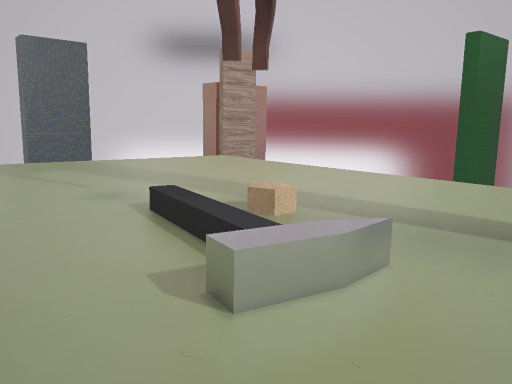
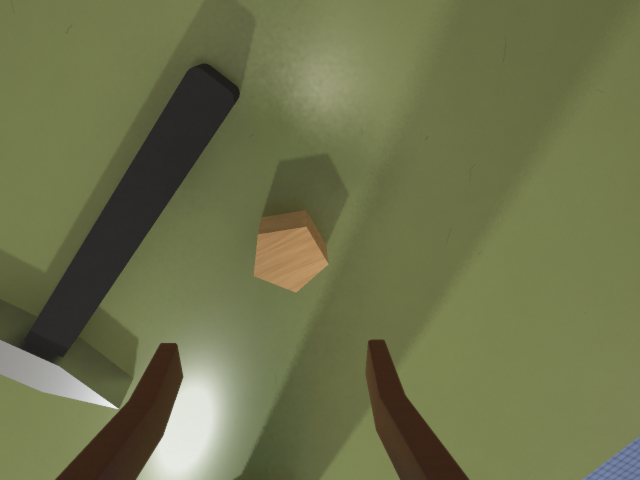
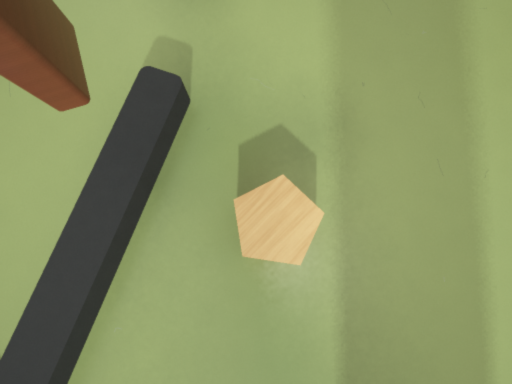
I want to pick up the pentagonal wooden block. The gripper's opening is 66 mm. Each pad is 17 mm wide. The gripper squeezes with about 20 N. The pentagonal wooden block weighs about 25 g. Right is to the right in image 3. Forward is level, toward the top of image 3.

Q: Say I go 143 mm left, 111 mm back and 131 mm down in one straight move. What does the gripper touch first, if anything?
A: The hammer
